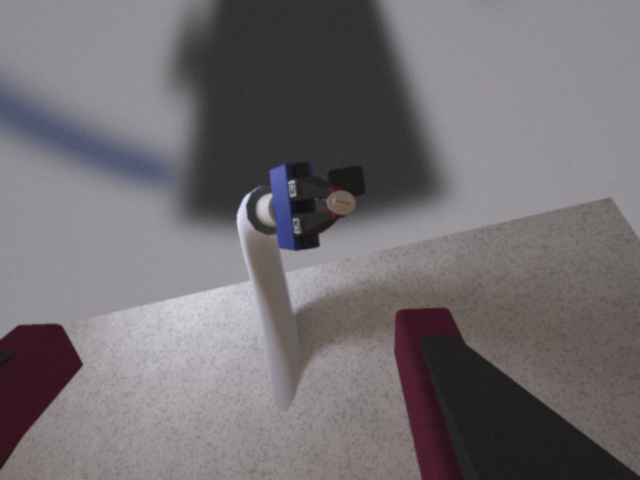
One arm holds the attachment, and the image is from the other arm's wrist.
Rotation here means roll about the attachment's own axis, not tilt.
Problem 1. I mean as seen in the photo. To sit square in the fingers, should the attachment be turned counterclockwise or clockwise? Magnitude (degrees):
Counterclockwise, 18.5°

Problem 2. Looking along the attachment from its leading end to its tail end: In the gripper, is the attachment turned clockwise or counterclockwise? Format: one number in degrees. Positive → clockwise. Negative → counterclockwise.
+18.5

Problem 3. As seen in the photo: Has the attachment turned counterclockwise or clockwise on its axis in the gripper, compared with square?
Clockwise

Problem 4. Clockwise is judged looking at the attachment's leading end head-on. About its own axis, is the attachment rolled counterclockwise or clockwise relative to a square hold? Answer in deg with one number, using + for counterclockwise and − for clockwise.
-18.5
